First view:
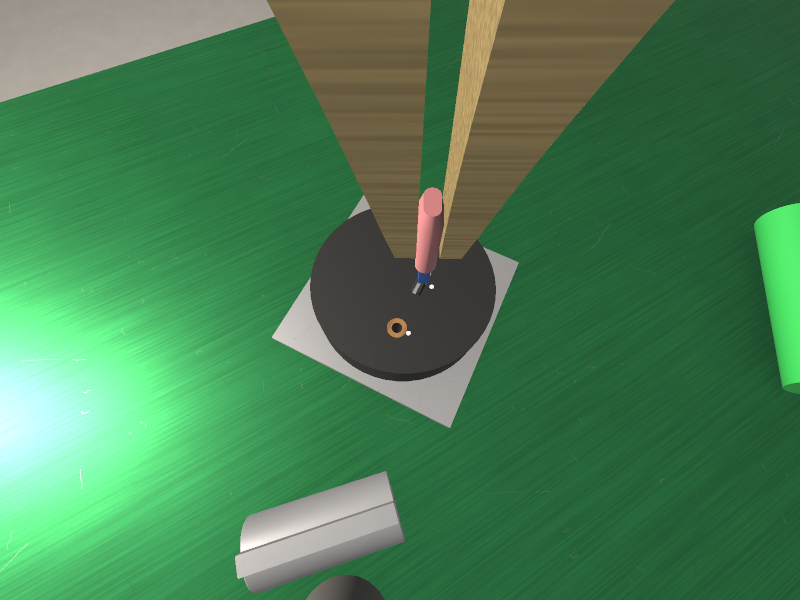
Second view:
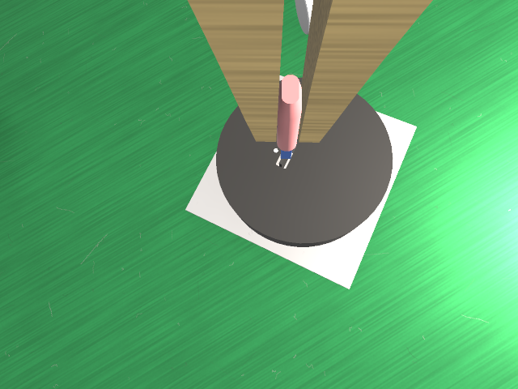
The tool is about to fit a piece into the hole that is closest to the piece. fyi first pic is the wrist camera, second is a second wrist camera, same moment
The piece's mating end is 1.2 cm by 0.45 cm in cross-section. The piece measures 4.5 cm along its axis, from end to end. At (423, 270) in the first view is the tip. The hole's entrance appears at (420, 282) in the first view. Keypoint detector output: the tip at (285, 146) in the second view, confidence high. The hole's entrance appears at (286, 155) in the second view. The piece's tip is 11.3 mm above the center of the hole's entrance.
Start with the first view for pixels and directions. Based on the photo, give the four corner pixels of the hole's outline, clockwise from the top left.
(421, 268), (431, 273), (419, 296), (409, 291)
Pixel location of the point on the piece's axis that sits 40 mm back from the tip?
(431, 212)
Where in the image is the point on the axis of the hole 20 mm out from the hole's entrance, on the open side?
(425, 260)
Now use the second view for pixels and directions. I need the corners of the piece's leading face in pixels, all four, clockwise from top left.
(280, 133), (291, 133), (290, 159), (280, 158)
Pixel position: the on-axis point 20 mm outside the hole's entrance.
(285, 138)
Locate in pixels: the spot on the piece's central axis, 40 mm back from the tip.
(289, 98)
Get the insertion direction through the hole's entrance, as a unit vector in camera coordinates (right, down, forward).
[0.09, 0.24, 0.97]
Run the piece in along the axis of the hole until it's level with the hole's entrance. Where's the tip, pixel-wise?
(286, 155)
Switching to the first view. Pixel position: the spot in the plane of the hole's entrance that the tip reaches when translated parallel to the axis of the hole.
(420, 282)
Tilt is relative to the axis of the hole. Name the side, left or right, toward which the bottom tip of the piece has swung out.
right
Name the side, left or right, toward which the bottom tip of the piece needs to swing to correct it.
left
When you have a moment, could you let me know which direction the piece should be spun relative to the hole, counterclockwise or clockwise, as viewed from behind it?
Clockwise
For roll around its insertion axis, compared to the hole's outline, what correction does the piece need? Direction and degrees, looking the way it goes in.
Clockwise 24°
